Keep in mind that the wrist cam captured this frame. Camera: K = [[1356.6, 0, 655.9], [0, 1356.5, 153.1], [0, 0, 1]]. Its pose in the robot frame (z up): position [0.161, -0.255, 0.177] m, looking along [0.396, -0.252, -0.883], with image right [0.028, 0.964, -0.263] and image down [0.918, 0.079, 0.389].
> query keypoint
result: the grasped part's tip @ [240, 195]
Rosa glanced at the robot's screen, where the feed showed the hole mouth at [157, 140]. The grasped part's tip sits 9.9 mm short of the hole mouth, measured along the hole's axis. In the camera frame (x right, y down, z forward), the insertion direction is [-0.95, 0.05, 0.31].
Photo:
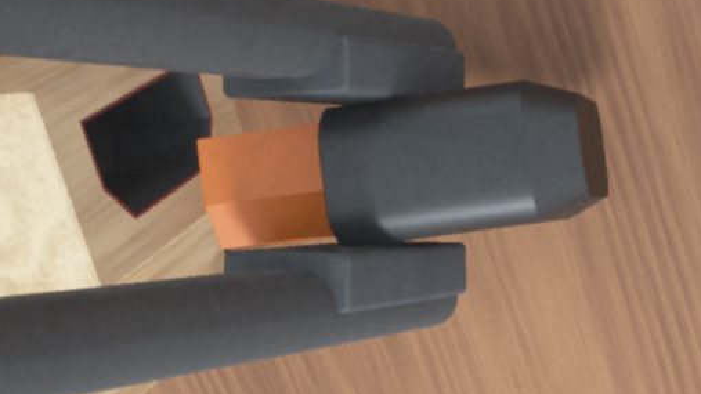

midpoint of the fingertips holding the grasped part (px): [408, 172]
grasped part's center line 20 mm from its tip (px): [384, 175]
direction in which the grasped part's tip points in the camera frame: [-0.99, 0.13, 0.09]
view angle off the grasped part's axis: 68°
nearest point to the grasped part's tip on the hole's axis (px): [219, 135]
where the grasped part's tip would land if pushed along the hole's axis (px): [178, 198]
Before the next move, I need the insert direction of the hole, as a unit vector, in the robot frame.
[0.14, -0.99, 0.00]
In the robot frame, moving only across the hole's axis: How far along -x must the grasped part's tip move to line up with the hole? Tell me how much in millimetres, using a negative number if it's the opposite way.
8.8
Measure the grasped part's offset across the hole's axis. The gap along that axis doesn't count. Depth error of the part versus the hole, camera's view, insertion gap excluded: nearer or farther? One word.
farther
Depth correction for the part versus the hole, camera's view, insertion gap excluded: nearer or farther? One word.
nearer
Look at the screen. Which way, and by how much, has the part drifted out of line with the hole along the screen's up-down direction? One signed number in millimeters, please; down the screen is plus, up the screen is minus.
+8.1 mm
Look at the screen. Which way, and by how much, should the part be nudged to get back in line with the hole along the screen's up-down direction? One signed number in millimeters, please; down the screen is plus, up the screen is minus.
-8.1 mm
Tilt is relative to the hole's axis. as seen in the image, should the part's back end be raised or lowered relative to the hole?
it should be lowered.
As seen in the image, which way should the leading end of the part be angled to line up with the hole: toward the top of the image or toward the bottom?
top
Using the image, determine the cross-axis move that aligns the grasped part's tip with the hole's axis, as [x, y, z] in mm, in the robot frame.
[-8.8, -1.3, 0.5]
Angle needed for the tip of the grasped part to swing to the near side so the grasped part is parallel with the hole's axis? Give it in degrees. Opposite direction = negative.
-13
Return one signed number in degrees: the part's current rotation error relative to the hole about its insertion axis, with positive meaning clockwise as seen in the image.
24
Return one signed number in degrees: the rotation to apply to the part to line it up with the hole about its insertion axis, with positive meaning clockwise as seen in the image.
-24
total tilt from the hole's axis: 13°
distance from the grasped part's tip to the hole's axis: 8.9 mm
